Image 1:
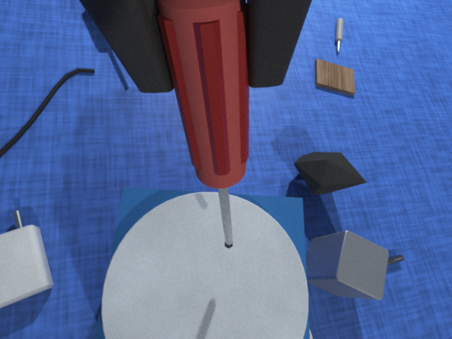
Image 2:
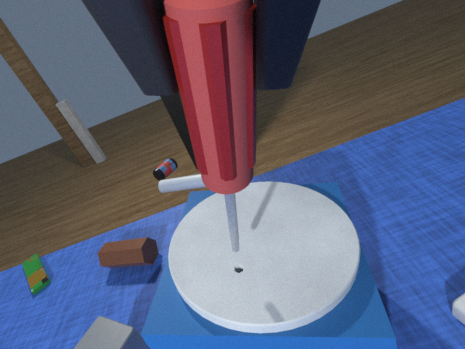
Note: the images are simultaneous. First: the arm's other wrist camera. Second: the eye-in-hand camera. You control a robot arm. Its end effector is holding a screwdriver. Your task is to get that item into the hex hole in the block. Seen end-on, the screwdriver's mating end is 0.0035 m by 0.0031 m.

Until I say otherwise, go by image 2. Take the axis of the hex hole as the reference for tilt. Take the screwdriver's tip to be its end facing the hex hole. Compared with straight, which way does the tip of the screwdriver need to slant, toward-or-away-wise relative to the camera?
Toward the camera
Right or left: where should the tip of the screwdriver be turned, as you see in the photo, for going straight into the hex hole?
right
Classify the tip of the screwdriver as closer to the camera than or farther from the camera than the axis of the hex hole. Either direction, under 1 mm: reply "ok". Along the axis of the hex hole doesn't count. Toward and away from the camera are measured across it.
ok
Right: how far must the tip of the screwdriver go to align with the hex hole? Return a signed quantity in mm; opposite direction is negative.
-0.3
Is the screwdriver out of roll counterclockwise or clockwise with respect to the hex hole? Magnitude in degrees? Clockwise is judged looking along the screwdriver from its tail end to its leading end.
Unclear from this view: somewhere between 14° clockwise and 17° counterclockwise. I'd look again from closer, or from another side.
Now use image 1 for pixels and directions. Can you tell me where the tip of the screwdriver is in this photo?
(229, 241)
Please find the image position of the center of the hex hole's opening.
(228, 244)
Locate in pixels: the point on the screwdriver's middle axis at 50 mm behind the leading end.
(221, 171)
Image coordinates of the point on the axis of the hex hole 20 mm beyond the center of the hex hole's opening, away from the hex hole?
(230, 238)
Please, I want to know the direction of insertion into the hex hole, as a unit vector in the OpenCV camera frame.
[-0.03, 0.37, 0.93]
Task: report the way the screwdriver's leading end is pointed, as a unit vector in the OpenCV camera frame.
[0.06, 0.63, 0.77]
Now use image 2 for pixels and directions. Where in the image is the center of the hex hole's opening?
(239, 268)
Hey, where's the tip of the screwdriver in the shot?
(235, 249)
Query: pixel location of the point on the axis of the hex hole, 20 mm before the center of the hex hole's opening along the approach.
(232, 237)
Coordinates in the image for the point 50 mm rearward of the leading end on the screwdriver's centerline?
(227, 176)
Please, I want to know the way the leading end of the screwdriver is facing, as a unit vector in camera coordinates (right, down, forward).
[0.06, 0.63, 0.77]
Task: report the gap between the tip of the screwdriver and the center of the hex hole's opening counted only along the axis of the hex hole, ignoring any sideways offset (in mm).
12.4 mm
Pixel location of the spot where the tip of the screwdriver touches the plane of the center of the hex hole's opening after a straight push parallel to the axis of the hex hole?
(239, 267)
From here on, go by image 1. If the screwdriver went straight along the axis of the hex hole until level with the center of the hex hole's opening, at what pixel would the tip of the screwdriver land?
(228, 244)
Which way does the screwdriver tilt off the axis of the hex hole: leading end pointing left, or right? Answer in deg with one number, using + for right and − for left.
+5
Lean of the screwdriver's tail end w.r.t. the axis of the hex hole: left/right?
Left
